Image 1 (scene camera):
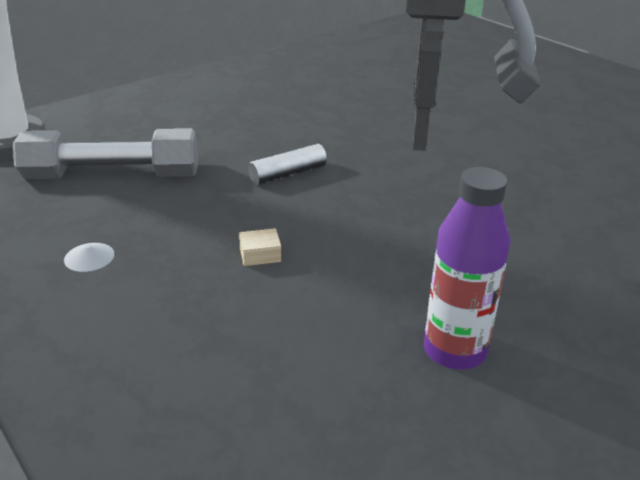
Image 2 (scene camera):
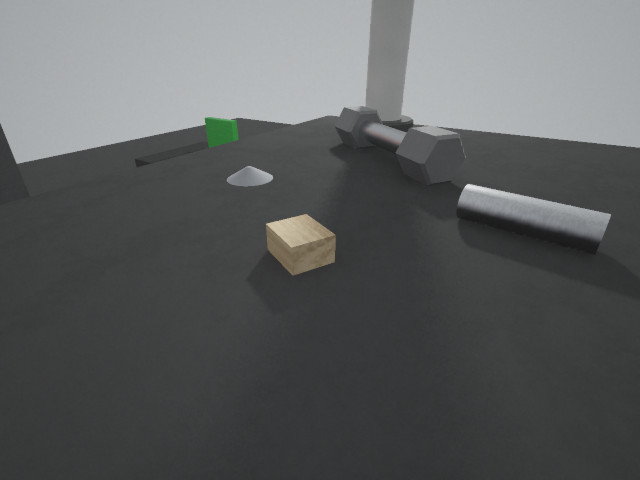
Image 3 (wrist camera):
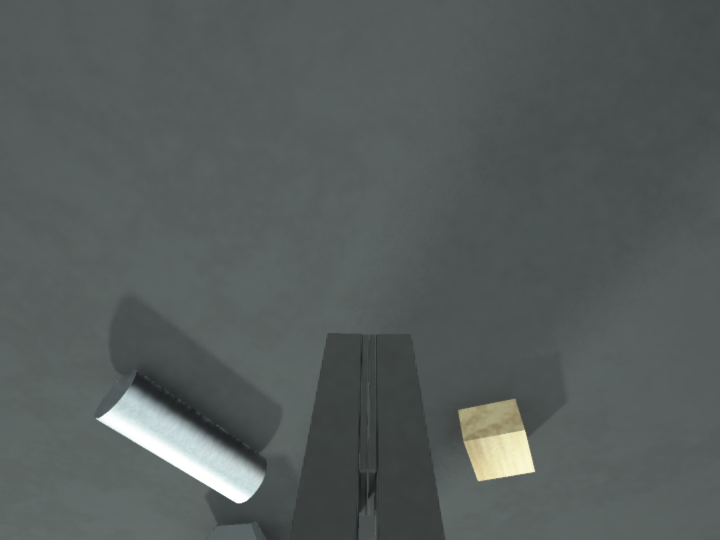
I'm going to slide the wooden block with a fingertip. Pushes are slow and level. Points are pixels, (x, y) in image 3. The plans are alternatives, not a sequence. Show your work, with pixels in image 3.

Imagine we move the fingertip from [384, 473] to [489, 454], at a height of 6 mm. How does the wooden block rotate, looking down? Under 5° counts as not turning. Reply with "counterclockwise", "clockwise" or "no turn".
Center of mass: [496, 440]
Looking along the push, its line passes 15 mm right of the center of mass.
Pushing on the right turns it counterclockwise.
Answer: counterclockwise

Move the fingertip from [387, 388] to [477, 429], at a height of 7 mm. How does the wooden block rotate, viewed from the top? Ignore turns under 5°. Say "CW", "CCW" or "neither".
Center of mass: [496, 440]
The line of the push goes through the center of mass.
That leaves almost no lever to turn it.
Answer: neither
